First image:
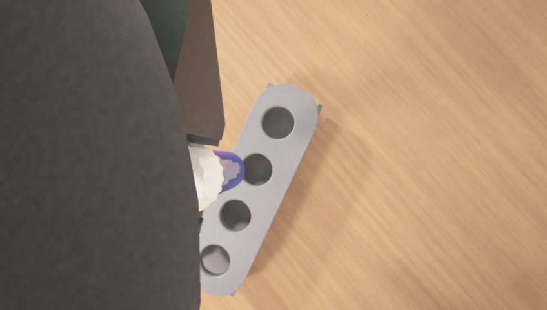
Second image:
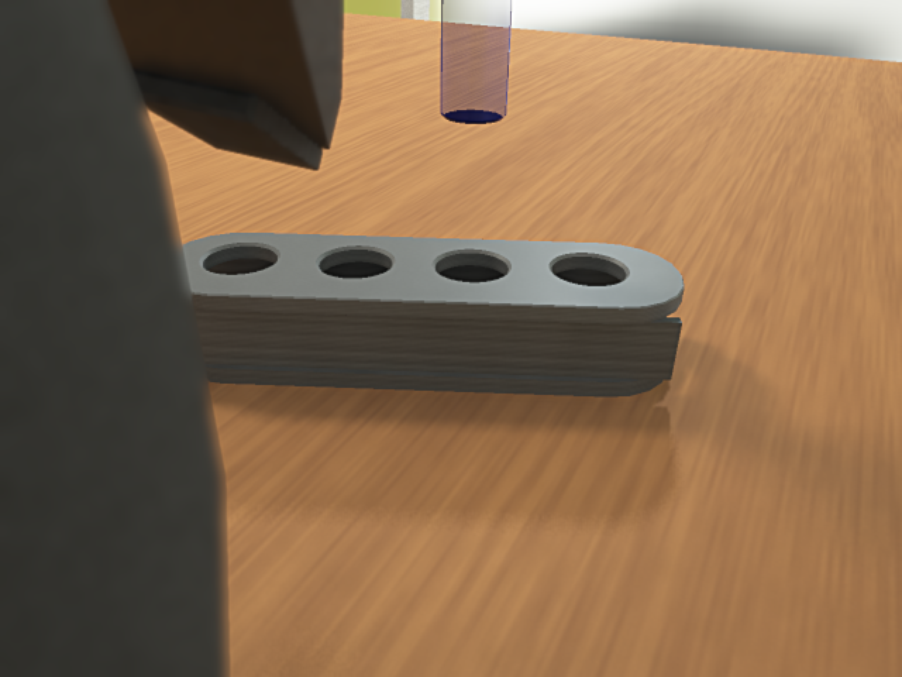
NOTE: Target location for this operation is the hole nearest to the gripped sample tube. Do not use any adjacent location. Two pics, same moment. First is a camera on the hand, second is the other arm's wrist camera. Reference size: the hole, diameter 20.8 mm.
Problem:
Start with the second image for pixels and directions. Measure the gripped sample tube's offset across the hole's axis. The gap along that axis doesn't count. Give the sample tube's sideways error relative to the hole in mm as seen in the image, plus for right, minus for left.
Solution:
-1.0 mm
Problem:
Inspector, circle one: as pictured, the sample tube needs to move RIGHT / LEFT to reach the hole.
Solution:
Right
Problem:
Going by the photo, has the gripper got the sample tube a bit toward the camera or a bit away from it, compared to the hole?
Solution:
A bit away from the camera, 6.5 mm.
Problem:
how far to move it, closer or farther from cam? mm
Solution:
closer, 6.5 mm
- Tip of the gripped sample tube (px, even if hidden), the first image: [227, 170]
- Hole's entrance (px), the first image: [256, 169]
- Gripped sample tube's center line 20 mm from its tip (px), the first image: [211, 172]
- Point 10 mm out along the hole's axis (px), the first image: [253, 170]
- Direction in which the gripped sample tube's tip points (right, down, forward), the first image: [0.13, 0.00, 0.99]
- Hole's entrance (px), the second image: [471, 265]
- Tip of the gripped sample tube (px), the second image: [473, 116]
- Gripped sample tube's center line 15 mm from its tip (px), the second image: [475, 56]
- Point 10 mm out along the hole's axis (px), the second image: [473, 231]
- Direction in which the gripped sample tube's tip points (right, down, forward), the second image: [-0.02, 0.86, 0.50]
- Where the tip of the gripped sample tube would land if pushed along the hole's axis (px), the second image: [468, 255]
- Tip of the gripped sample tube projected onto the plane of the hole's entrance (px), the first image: [246, 166]
